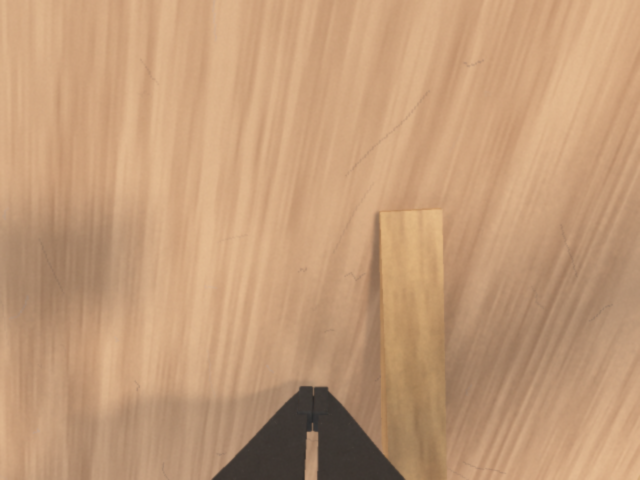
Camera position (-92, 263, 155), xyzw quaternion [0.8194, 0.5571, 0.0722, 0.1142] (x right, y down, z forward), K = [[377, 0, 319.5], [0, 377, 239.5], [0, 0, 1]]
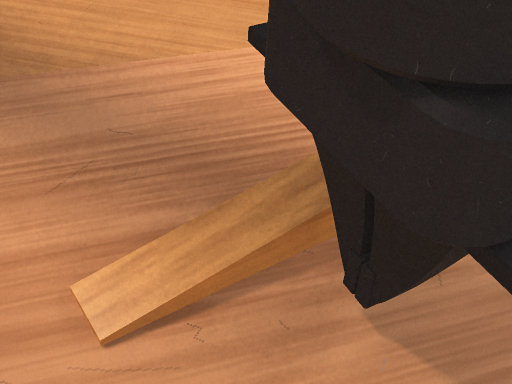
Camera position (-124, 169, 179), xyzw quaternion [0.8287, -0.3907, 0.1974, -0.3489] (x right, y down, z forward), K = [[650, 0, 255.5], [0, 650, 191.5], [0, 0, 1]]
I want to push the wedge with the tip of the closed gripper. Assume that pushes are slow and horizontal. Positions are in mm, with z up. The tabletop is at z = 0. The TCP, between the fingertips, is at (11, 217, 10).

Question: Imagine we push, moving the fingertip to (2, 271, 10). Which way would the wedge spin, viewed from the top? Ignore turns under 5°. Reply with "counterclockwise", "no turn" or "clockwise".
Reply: clockwise

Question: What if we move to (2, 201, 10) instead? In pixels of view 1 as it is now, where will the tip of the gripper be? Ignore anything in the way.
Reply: (273, 391)

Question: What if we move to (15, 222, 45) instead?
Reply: (328, 463)
